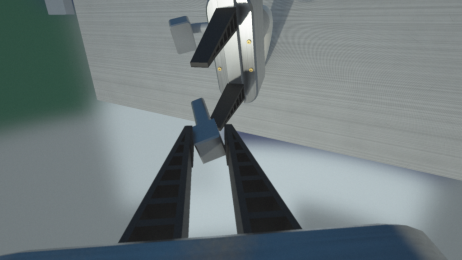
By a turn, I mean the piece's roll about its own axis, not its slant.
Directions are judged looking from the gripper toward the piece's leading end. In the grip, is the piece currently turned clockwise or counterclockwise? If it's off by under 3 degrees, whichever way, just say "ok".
counterclockwise
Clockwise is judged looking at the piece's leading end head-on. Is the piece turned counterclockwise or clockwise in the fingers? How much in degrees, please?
clockwise, 18 degrees
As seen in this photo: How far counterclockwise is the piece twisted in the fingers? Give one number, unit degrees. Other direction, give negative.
+18
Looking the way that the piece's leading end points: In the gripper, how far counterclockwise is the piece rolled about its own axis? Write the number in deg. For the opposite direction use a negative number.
+18
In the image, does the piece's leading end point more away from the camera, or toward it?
away
